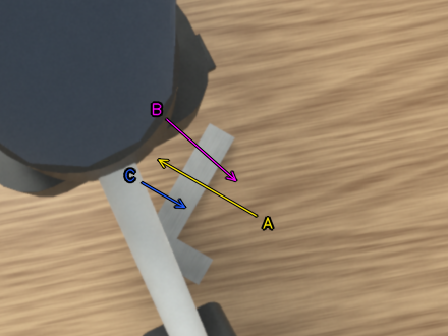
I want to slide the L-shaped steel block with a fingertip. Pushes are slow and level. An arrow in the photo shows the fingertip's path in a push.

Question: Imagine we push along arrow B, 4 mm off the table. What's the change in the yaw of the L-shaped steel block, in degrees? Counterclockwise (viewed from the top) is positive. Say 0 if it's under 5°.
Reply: -36
